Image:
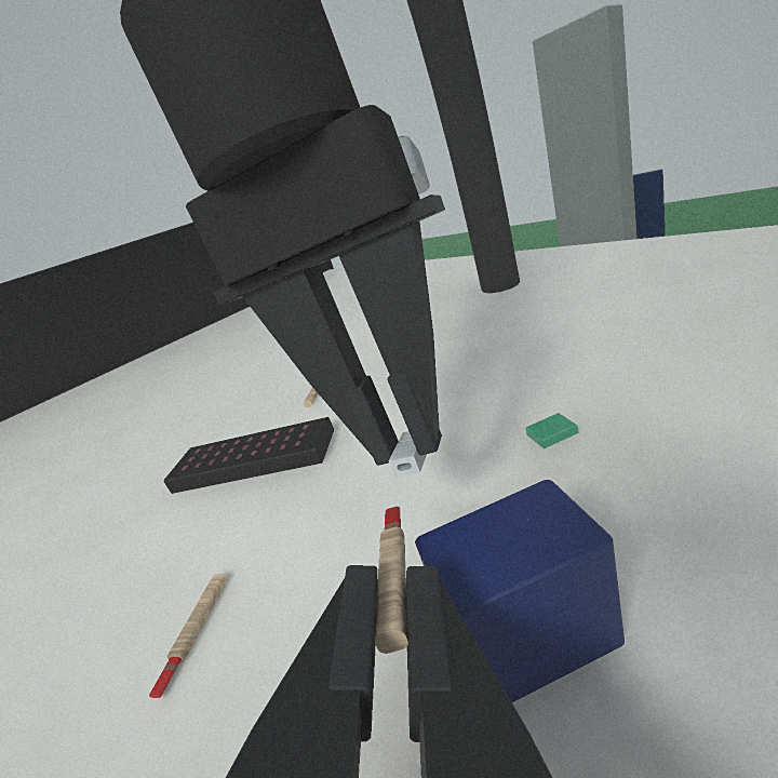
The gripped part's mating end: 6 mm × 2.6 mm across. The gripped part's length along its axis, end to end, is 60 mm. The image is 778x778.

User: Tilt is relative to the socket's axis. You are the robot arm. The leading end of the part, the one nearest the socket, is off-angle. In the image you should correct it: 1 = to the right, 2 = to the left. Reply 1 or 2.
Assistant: 1
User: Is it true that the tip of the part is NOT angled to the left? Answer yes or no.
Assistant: no
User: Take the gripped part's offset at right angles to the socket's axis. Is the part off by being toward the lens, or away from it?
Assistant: Away from the lens, 1 mm.
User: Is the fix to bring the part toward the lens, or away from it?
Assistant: Toward the lens, 1 mm.
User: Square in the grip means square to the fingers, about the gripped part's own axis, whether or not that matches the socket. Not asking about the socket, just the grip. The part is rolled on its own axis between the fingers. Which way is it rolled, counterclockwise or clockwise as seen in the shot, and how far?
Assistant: Counterclockwise, 20°
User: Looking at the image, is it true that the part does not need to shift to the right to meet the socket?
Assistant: Yes
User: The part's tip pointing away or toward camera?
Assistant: away
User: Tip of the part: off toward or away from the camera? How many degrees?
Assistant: Away, 9°
